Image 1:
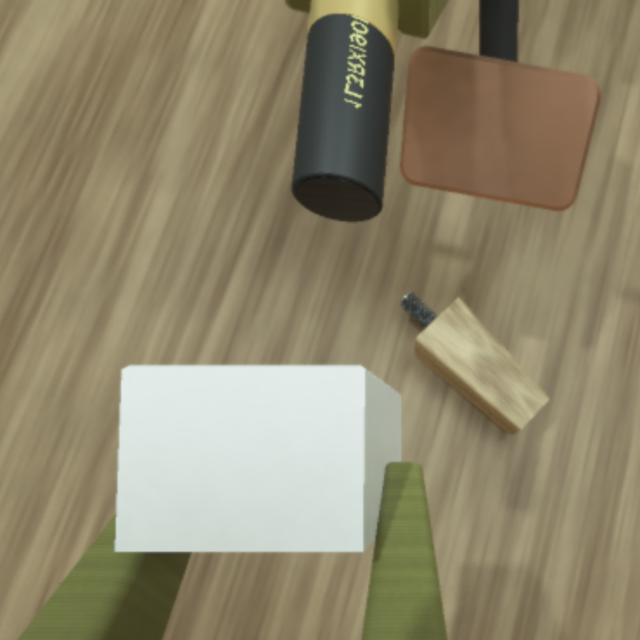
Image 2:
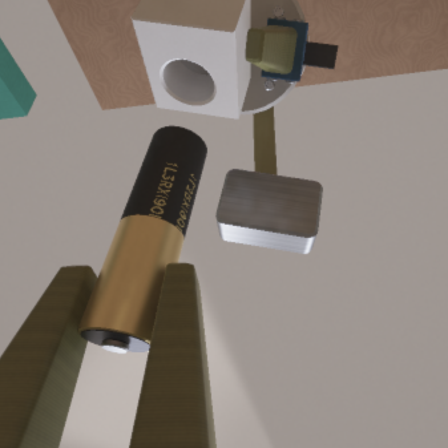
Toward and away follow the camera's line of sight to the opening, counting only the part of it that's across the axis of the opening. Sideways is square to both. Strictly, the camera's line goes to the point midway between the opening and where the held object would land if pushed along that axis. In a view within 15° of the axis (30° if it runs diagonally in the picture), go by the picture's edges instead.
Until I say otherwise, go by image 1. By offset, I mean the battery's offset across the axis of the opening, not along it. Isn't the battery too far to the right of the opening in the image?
Yes
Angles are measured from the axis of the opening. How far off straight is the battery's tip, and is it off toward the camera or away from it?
2°, toward the camera
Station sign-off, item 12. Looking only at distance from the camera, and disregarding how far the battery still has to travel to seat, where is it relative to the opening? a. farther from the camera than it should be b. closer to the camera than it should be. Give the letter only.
a
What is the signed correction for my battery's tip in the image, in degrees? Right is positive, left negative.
4°
